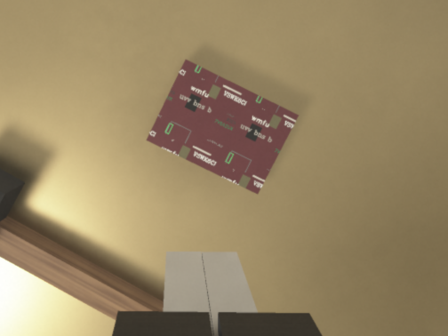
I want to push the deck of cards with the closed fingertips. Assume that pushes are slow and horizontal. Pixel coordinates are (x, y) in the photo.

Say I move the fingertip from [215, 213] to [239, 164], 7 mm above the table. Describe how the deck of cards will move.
It slides, and turns counterclockwise by about 20° (seen from above).
